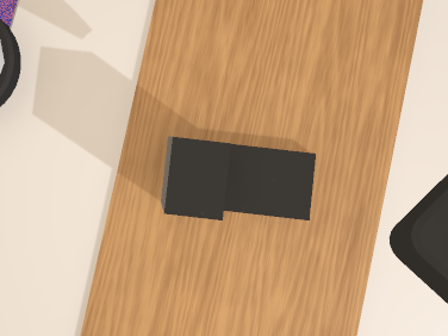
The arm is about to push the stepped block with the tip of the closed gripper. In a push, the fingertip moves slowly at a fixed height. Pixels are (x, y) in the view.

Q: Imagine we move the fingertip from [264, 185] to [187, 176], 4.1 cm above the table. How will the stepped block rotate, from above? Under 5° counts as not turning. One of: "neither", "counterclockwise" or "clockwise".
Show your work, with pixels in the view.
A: In the view, it goes mostly left.
The center of mass is at [211, 176]. Projected to the push's height, it's at [215, 178].
The push's line passes through the center of mass.
Pushing left, through the center of mass, slides it with almost no turn.
Answer: neither
